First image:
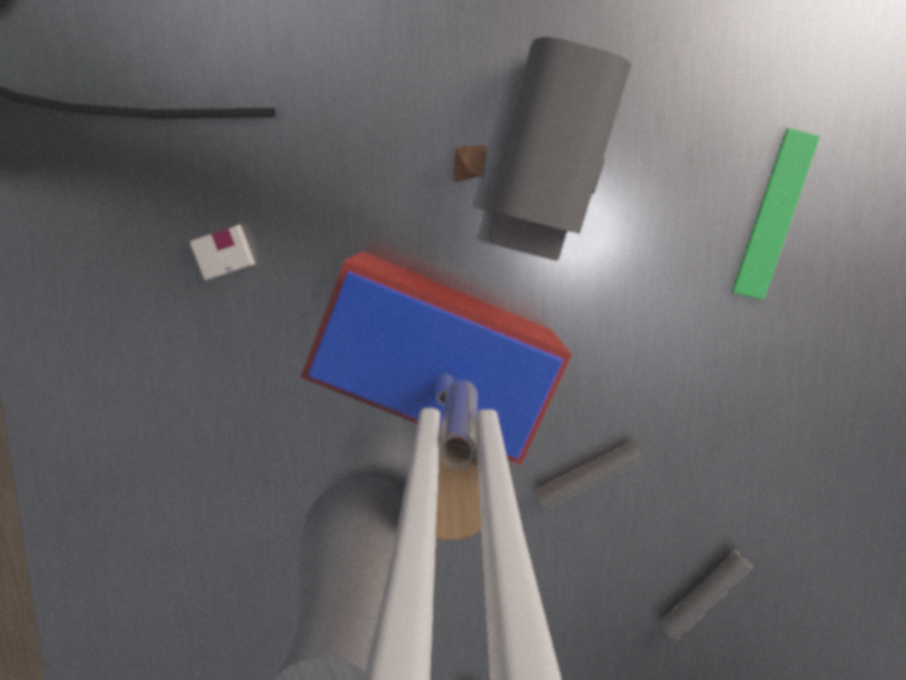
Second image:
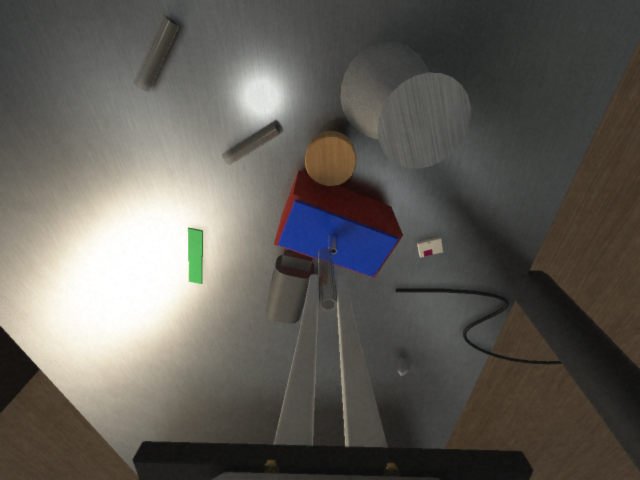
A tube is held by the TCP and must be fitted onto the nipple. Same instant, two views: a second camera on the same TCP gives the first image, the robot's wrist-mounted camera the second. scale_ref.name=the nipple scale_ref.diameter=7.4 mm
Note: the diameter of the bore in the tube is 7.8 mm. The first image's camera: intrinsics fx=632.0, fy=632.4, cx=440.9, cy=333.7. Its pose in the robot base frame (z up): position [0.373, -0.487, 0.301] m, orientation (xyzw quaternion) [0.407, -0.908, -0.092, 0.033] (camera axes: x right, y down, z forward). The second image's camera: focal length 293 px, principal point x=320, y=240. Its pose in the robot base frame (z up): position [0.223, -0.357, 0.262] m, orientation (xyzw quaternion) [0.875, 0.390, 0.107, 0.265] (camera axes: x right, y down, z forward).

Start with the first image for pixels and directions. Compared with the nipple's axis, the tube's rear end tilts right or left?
left
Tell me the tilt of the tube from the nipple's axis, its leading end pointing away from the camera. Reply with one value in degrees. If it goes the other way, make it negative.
+0.1
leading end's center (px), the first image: x=461, y=394
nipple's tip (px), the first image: x=444, y=397
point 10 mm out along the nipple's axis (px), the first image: x=444, y=406
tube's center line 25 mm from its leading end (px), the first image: x=459, y=416
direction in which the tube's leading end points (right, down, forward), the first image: [0.06, -0.19, 0.98]
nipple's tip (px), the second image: x=333, y=251
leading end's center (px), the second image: x=325, y=252
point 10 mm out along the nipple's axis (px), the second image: x=333, y=258
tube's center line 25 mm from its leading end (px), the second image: x=326, y=273
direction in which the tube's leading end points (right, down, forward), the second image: [-0.02, -0.55, 0.84]
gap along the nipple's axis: 0.0005 m
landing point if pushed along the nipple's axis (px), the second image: x=325, y=252
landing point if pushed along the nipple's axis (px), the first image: x=461, y=394
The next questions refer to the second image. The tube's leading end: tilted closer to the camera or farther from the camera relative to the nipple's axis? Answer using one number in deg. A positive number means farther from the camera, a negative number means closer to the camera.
-0.1
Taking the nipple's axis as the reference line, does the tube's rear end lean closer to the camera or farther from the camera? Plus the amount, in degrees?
0.1 degrees farther
